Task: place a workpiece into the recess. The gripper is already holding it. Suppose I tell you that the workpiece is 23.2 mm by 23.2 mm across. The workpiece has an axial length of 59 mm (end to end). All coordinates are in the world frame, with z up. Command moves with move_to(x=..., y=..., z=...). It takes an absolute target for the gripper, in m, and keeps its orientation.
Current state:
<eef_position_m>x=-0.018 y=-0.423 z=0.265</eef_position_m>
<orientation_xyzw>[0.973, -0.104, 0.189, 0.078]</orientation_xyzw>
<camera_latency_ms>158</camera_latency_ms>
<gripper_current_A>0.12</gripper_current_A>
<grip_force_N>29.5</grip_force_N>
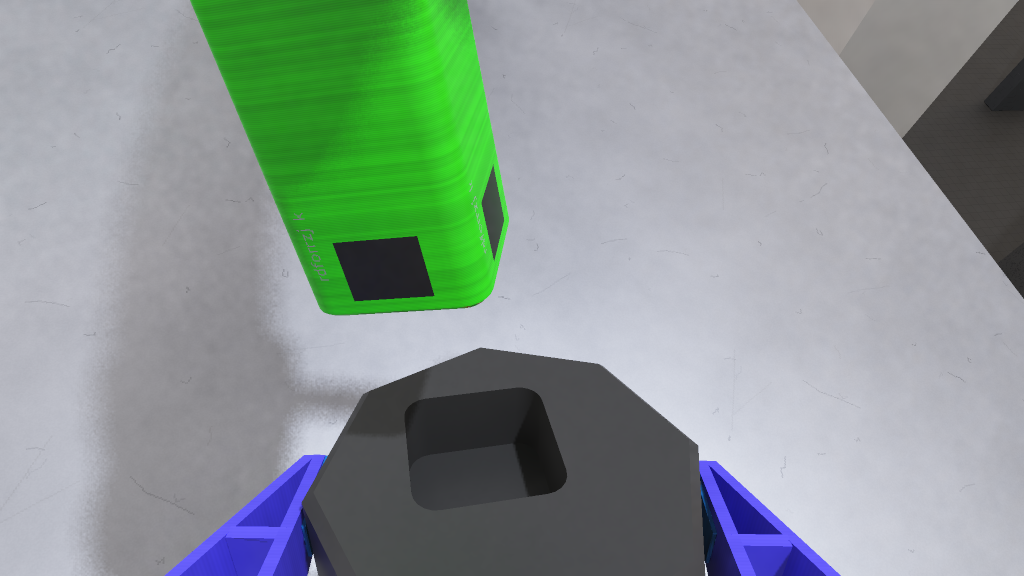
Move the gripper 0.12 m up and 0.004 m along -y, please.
move_to(x=-0.018, y=-0.427, z=0.385)

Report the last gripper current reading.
0.12 A
